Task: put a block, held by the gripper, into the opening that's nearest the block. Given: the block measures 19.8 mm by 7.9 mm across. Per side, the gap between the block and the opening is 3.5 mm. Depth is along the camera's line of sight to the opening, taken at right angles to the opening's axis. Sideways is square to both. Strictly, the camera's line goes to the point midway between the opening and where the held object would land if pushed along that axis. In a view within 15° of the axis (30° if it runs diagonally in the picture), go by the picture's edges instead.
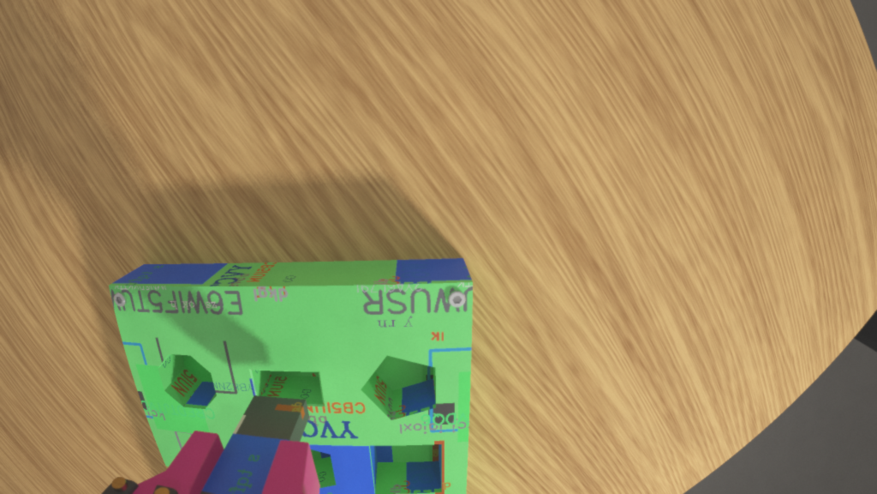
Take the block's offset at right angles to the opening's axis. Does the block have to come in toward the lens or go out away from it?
out

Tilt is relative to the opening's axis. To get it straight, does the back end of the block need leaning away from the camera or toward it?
Toward the camera

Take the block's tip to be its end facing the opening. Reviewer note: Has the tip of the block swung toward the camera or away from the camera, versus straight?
The tip has swung 4° toward the camera.

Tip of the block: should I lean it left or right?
Left.

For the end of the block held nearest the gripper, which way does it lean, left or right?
left

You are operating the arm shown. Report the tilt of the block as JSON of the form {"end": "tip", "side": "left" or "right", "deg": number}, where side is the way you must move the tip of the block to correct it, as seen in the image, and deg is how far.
{"end": "tip", "side": "left", "deg": 2}

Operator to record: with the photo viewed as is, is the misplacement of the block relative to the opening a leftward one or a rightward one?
Rightward

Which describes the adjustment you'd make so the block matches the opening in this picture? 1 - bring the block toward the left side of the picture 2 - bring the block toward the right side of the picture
1
